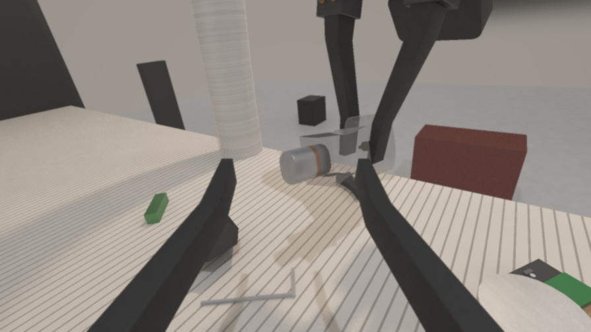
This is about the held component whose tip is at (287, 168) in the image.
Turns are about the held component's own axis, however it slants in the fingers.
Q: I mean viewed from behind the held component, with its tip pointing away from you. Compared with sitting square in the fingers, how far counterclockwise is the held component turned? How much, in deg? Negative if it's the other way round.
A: -17
